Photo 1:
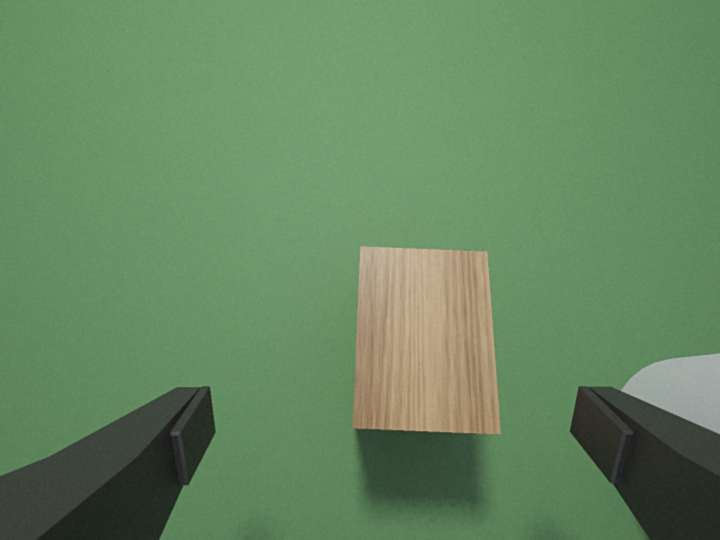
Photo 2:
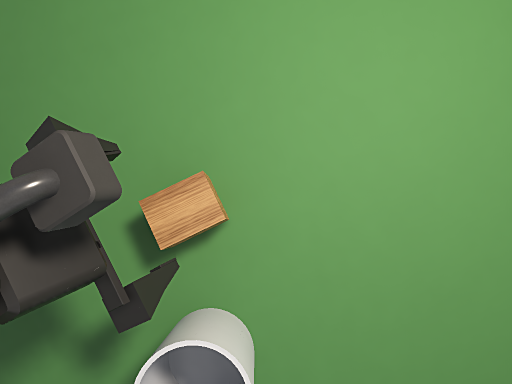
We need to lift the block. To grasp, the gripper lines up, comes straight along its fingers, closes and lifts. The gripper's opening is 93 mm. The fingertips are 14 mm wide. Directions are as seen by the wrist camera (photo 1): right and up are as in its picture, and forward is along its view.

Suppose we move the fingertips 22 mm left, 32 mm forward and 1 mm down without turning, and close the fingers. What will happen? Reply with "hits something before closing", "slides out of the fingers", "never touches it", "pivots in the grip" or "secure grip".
hits something before closing

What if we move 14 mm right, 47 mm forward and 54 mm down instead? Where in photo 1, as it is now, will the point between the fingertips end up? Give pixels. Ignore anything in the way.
[420, 504]
